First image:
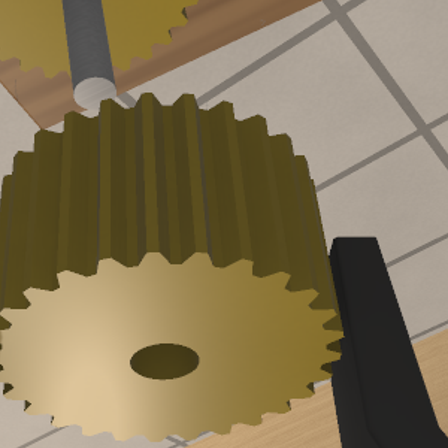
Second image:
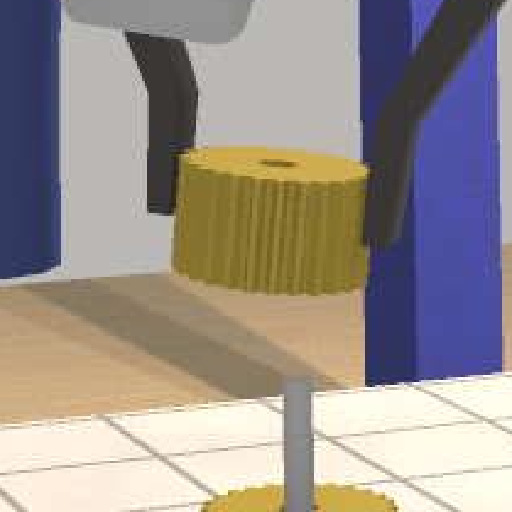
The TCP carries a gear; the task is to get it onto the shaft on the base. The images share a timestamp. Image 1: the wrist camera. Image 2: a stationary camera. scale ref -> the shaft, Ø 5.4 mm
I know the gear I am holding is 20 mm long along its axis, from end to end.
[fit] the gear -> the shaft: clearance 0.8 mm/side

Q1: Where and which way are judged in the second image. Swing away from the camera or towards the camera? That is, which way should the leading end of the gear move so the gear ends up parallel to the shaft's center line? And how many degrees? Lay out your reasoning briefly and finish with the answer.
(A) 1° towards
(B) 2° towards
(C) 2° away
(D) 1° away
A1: If it were straight, the gear would be seen about 80° from end-on
It's seen about 78° from end-on
Its rear end leans 80 - 78 = 2° towards the camera, so its leading end points away from the camera
Final answer: B
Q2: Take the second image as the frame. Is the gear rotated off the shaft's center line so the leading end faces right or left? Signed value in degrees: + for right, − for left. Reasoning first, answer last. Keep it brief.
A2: Leading end at (269, 272)
20 mm back along its center line: (278, 163)
If it were straight, that would be at (267, 162)
The difference has a component of 11.1 px right
At about 5.5 px/mm, that's 11.1 / 5.5 = 2.0 mm
Its rear end leans asin(2.0 / 20) = 6° that way, so its leading end points left
Final answer: -6
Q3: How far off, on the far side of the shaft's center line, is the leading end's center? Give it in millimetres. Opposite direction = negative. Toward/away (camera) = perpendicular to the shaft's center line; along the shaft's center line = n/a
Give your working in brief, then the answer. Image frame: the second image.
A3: The second image: leading end at (269, 272), shaft at (296, 378)
The first image: leading end at (158, 211), shaft at (95, 93)
Let g be the gap along the axis, d the offset away from the second image's camera, and s the offset to the right in the second image
s ≈ -4.7 mm
In the second image it looks 18.9 mm out along the axis: 0.98 g + 0.21 d = 18.9
In the first image it looks 14.0 mm out along the axis: 0.67 g + 0.72 d + 0.15 s = 14.0
Solving: g = 18.6 mm, d = 3.1 mm
Final answer: 3.1
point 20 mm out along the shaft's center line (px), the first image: (112, 215)
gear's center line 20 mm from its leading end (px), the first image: (164, 361)
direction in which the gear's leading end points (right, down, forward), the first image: [-0.04, -0.78, 0.62]
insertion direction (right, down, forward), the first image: [-0.15, -0.78, 0.60]
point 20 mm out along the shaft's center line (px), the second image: (294, 267)
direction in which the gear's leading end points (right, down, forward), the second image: [-0.08, 1.00, 0.04]
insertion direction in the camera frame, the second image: [0.02, 1.00, -0.01]
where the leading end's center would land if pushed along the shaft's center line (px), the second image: (271, 375)
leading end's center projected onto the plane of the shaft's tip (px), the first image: (137, 100)
